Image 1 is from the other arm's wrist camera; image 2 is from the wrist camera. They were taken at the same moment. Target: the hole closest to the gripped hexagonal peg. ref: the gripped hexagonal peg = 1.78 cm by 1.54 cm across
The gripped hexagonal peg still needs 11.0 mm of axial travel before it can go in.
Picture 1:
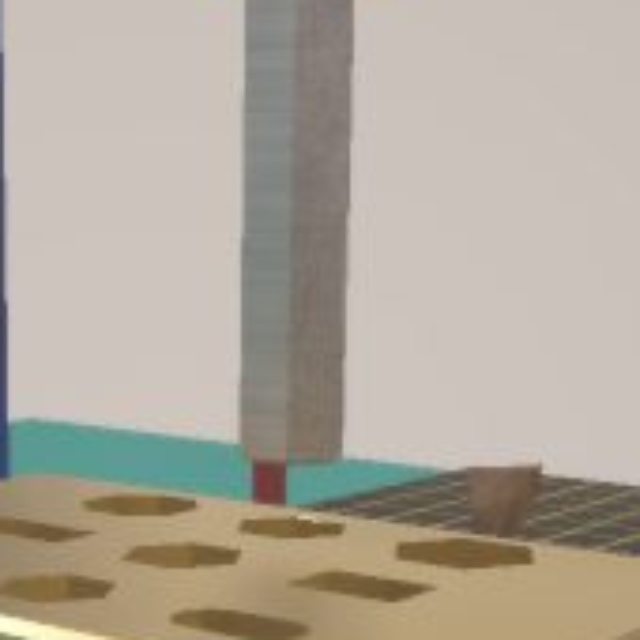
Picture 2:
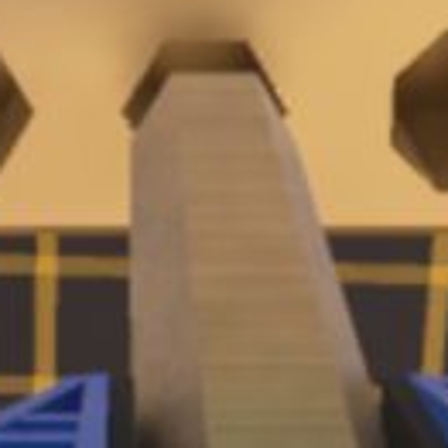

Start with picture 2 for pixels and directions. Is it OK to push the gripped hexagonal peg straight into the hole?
Yes. It's lined up and straight, so guide it straight in.
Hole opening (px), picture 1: x=291, y=527
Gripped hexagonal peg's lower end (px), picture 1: x=291, y=457
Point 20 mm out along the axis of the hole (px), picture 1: x=294, y=400
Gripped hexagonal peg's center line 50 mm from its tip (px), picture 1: x=297, y=127
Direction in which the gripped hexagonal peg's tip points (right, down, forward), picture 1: [0.00, 0.98, 0.22]
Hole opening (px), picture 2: x=205, y=112
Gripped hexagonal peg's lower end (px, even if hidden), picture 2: x=212, y=140
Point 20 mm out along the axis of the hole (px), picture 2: x=213, y=165
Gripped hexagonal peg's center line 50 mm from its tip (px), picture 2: x=240, y=317
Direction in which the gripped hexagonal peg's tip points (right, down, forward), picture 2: [0.00, -0.29, 0.96]
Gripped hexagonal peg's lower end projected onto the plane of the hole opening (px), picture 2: x=207, y=112
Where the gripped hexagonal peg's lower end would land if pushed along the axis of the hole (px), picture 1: x=290, y=527
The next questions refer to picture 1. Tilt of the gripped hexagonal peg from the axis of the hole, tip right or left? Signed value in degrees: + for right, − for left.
0
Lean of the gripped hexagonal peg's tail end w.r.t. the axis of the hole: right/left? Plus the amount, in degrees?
0 degrees
